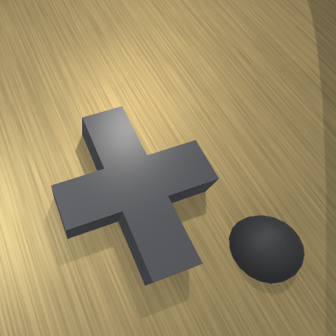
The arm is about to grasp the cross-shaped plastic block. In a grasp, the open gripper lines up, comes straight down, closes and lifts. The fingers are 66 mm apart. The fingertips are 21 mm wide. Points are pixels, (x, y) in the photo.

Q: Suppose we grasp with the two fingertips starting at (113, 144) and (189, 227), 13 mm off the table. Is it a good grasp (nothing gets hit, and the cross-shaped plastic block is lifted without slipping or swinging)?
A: No.
